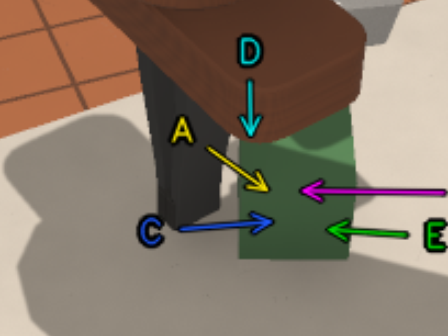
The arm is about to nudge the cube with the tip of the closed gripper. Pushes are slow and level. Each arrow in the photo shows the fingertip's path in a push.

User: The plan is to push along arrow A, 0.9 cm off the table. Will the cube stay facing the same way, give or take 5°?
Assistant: Yes.
